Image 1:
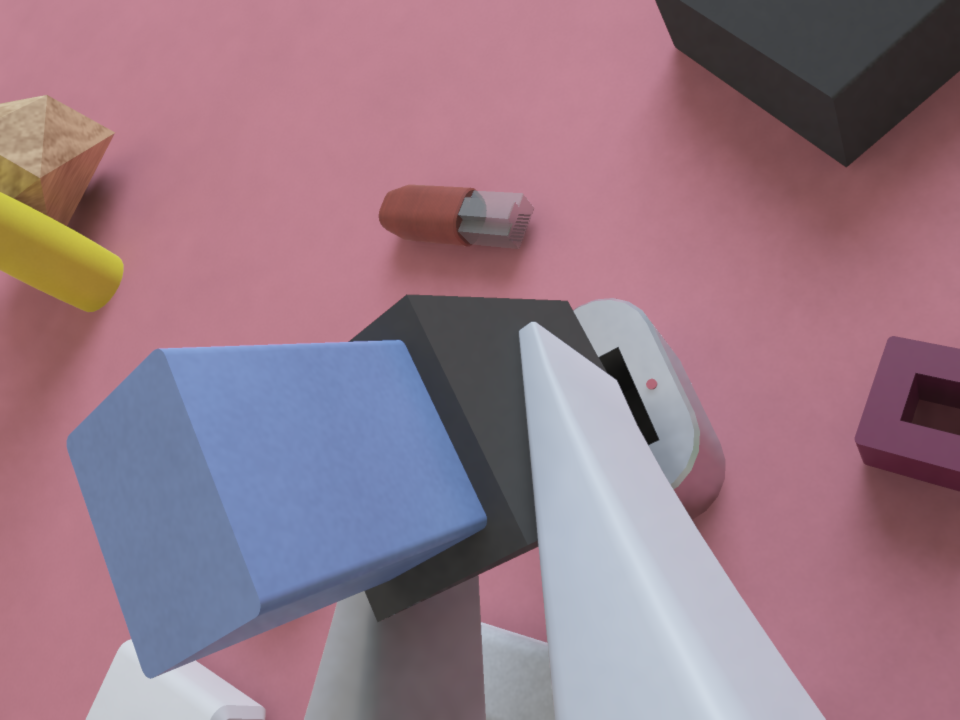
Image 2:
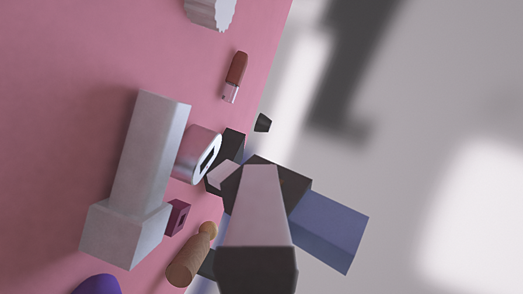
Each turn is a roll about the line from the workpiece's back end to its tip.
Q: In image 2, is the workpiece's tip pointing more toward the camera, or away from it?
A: Away
